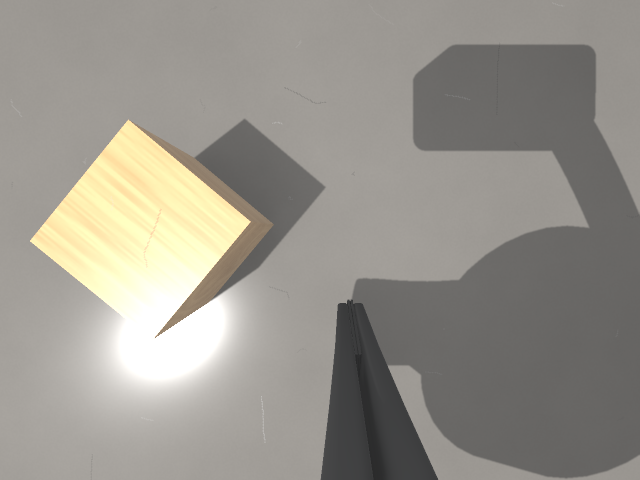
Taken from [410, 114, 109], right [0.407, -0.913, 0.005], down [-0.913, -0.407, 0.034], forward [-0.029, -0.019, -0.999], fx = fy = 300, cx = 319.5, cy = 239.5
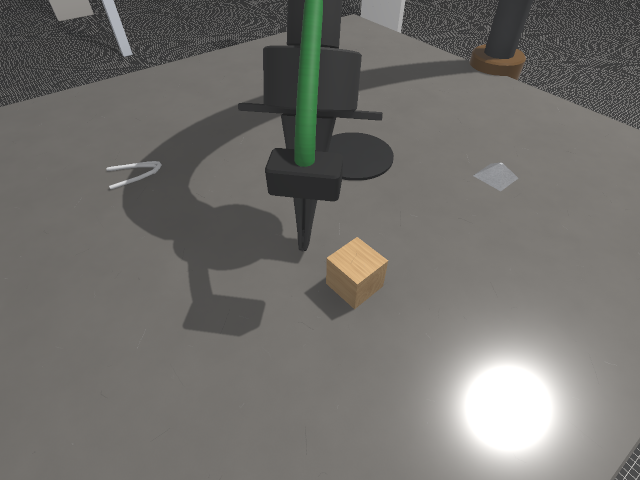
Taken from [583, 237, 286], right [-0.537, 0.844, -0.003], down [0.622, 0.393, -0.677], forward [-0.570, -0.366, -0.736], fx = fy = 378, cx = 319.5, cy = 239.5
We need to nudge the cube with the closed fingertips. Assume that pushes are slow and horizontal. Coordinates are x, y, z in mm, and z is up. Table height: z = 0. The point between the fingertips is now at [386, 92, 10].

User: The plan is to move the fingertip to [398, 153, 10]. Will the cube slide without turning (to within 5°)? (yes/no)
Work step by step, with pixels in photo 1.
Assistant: The push goes from [348, 319] to [193, 213].
In photo 1, it goes mostly left.
The center of mass is at [177, 231]. Projected to the push's height, it's at [189, 230].
The push's line passes above the center of mass.
Pushing left, above the center of mass, turns it counterclockwise.
Answer: no
